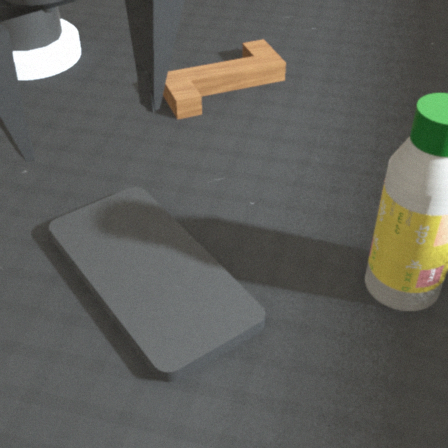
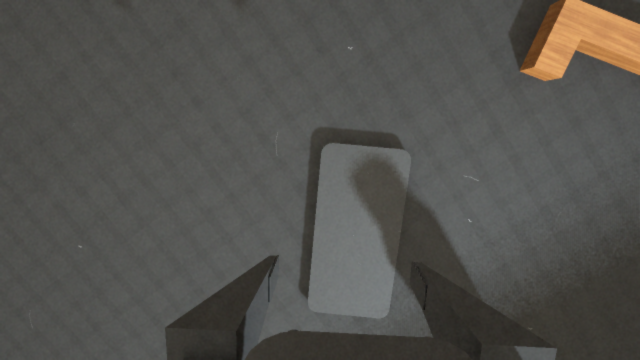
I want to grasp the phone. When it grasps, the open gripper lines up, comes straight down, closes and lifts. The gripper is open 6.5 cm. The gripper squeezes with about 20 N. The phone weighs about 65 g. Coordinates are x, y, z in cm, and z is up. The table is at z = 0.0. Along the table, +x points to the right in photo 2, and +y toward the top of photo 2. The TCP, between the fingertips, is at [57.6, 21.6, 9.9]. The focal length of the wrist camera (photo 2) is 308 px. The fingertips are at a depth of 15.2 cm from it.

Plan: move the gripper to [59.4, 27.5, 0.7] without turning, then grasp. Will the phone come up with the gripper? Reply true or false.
false

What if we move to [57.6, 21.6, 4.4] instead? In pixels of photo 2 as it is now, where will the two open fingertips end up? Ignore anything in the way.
[292, 228] and [389, 232]

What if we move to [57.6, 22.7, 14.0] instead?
[259, 291] and [441, 300]
